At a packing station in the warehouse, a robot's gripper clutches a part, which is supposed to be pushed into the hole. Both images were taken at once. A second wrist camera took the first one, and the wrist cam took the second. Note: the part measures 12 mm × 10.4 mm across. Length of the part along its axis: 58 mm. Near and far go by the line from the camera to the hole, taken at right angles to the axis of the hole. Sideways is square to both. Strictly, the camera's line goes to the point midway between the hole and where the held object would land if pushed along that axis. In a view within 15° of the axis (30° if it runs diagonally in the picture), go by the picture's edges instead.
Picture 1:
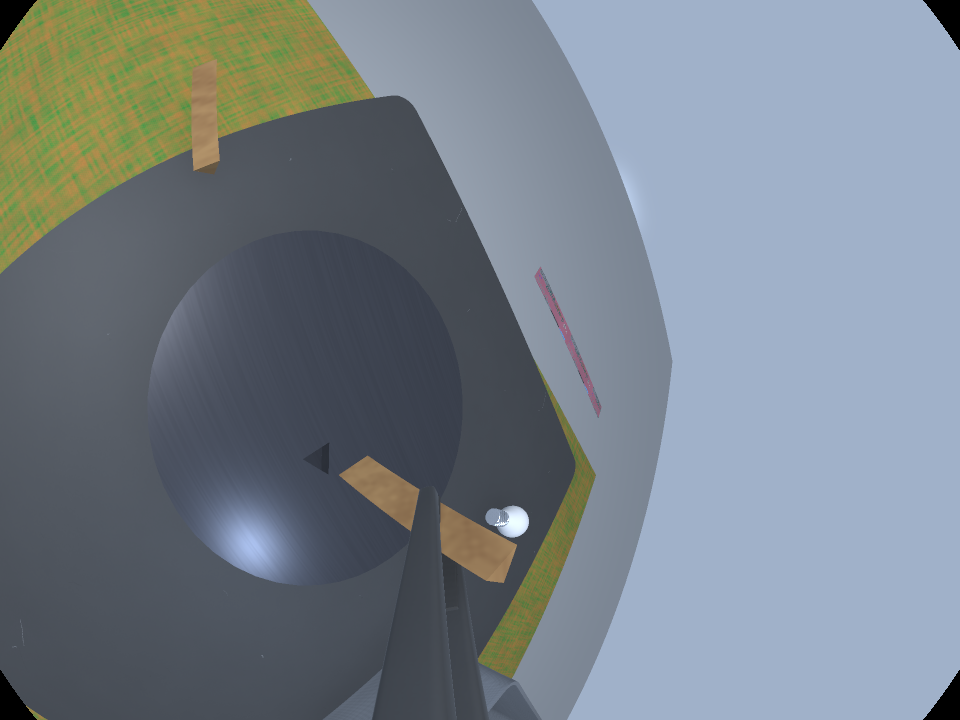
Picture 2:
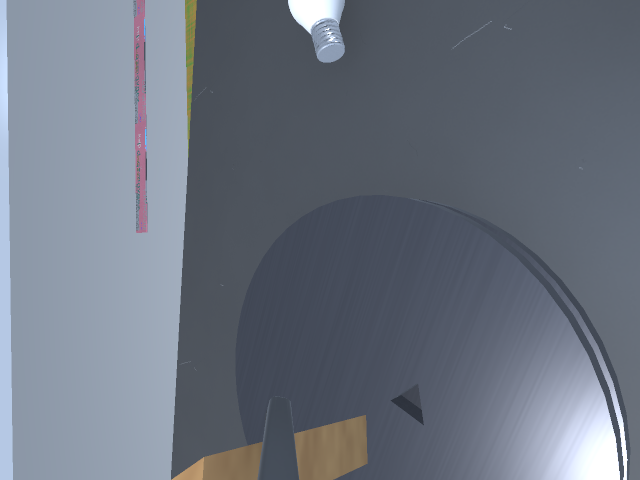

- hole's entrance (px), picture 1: [320, 458]
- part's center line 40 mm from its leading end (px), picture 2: [258, 470]
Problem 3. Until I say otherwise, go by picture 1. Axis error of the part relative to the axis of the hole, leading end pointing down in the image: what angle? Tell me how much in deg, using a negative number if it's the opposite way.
-11
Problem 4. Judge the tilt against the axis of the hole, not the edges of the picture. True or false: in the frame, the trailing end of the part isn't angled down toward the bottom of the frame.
False
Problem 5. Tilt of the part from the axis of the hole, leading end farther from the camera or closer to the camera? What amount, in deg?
closer, 10°
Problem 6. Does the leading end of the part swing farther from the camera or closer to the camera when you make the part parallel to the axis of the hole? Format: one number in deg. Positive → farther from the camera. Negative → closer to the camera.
10
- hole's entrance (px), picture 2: [410, 402]
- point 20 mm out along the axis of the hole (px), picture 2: [375, 423]
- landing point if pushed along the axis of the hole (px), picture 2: [410, 405]
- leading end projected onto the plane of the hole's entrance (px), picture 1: [318, 457]
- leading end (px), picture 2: [355, 437]
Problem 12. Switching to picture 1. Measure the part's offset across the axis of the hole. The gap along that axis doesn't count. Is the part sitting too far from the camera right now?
No
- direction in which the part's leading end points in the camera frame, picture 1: [-0.79, -0.21, 0.58]
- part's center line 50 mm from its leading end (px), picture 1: [477, 555]
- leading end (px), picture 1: [356, 473]
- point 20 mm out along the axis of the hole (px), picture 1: [344, 469]
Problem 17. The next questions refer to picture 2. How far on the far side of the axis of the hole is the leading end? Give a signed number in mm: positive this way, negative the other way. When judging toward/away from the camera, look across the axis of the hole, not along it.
0.6
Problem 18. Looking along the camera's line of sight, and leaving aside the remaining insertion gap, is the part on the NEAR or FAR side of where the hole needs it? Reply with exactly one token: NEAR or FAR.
FAR
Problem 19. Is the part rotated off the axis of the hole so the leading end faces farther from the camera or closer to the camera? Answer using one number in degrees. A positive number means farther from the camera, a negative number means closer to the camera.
14
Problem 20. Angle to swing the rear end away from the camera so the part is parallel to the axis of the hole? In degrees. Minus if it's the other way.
14
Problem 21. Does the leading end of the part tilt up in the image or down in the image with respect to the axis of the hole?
down
